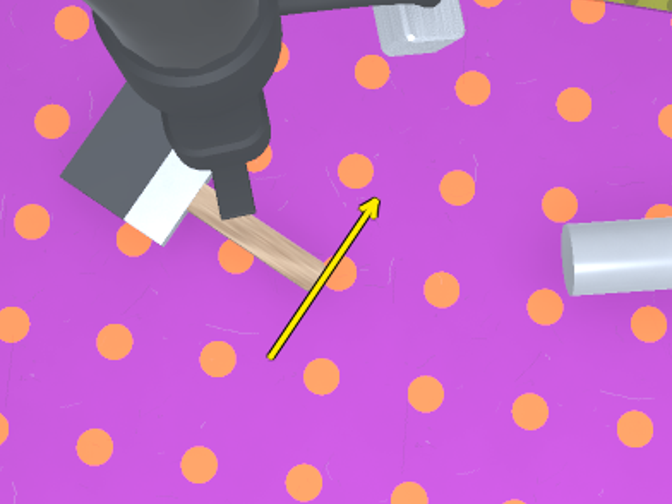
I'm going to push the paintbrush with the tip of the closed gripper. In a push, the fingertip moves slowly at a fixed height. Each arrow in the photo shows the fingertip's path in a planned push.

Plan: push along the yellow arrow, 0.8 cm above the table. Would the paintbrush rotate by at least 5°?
Yes
